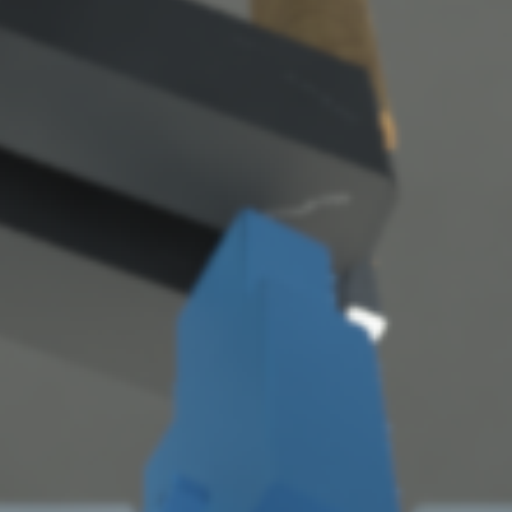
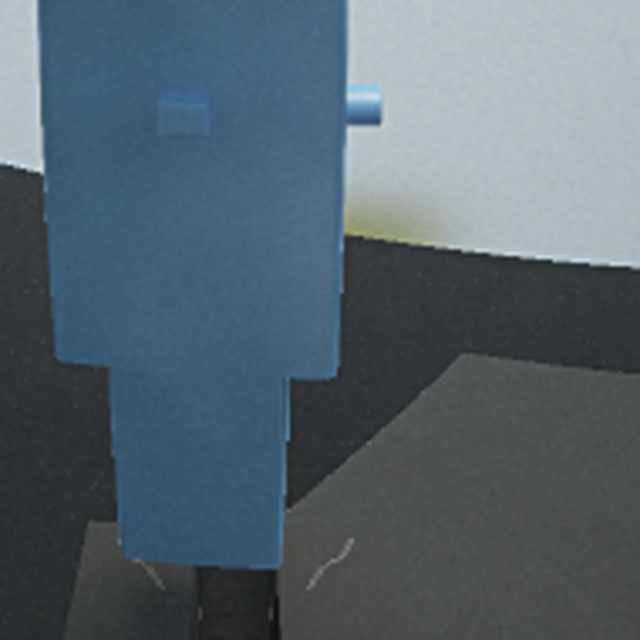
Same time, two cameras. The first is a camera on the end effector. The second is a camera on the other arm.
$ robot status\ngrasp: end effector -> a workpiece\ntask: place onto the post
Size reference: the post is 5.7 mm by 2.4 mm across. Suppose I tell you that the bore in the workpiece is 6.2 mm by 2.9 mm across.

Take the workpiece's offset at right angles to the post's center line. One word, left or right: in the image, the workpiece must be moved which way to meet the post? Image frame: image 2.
right
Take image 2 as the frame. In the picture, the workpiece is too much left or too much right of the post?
Too much left
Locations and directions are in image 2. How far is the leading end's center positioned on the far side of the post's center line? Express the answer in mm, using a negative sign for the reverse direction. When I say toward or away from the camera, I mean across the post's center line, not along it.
-8.2
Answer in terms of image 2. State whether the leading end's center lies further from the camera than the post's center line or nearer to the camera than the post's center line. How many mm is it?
Nearer, 8.2 mm
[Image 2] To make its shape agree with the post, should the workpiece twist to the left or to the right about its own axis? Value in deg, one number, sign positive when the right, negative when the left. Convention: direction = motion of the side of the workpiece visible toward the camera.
5
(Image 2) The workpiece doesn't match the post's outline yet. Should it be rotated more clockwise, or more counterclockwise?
It should be rotated more counterclockwise.
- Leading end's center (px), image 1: (252, 285)
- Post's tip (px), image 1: (351, 350)
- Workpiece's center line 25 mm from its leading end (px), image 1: (261, 473)
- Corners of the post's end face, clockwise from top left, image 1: (351, 309), (384, 321), (350, 390), (318, 378)
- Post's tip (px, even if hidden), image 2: (235, 464)
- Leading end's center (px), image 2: (205, 535)
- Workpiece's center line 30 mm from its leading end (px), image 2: (199, 125)
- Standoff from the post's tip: 0.2 mm
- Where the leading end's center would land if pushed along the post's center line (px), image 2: (205, 536)
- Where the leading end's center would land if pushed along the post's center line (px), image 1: (252, 284)
